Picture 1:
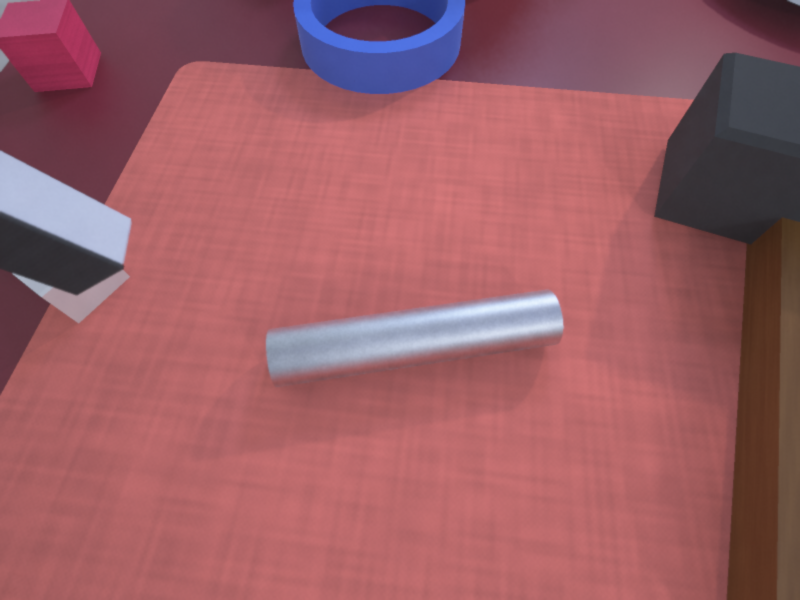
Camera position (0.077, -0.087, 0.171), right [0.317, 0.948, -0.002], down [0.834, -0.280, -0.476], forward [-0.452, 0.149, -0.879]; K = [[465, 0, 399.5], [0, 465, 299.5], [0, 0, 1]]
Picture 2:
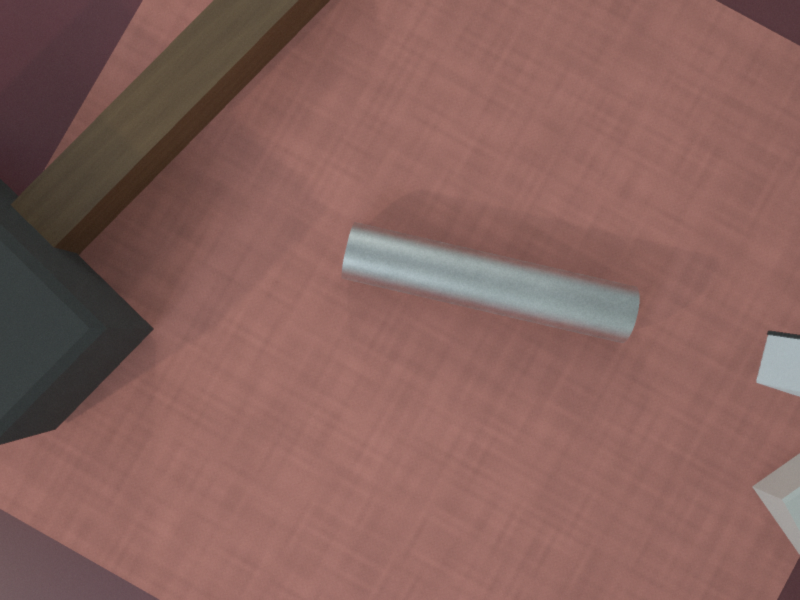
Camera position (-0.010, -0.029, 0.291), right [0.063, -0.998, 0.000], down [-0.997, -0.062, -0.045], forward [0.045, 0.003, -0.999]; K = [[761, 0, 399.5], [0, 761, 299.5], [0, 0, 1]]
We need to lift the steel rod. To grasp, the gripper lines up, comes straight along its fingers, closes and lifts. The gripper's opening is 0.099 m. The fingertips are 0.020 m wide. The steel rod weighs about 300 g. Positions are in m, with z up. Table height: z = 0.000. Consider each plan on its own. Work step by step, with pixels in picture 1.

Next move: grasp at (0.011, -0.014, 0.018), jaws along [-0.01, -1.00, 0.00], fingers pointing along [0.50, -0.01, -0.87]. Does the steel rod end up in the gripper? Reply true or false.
Open fingertips: (405, 328) and (644, 257)
Their height above the table: 0.018 m
Way in: a finger hits the steel rod at (361, 321).
Answer: false

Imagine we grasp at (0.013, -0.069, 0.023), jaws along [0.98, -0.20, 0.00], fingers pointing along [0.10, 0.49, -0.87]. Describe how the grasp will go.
Open fingertips: (379, 221) and (411, 486)
Their height above the table: 0.023 m
Way in: clear.
The fingers overlap it by 0.003 m from their tips.
They meet a corner or a slope.
That's too steep for friction to hold.
Answer: It slips out of the fingers as they lift.
